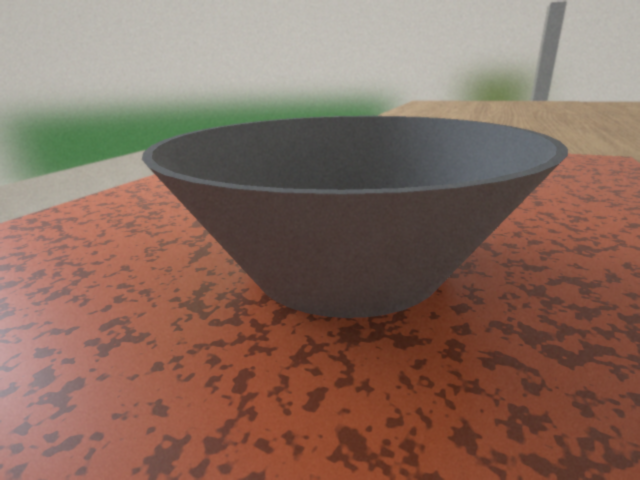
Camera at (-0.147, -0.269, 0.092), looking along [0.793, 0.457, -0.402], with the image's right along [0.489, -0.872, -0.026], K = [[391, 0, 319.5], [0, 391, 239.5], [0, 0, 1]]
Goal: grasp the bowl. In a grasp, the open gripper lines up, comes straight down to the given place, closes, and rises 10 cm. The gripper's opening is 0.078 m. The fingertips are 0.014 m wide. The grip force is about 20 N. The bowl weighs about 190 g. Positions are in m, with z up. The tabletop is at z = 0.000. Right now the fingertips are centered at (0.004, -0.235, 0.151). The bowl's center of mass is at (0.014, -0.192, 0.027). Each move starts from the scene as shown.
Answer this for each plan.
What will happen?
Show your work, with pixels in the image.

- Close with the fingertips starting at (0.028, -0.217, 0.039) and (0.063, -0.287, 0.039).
Open fingertips: (407, 189) and (578, 187)
Their height above the table: 0.039 m
Way in: clear.
The fingers overlap it by 0.025 m from their tips.
Width at the pads: 0.018 m
Once gripped, the pads press on it about 15° from head-on.
Weight: about 190 g
Center of mass: (346, 213), 0.075 m horizontally from the middle of where it's gripped
That's more twist than the pads can resist.
Answer: It swings in the fingers, since they grip too far from its center of mass.

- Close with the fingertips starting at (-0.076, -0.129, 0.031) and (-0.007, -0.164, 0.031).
Open fingertips: (85, 255) and (273, 212)
Their height above the table: 0.031 m
Way in: clear.
The fingers overlap it by 0.033 m from their tips.
Width at the pads: 0.024 m
Once gripped, the pads press on it about 25° from head-on.
Weight: about 190 g
Center of mass: (346, 213), 0.073 m horizontally from the middle of where it's gripped
That's more twist than the pads can resist.
Answer: It swings in the fingers, since they grip too far from its center of mass.
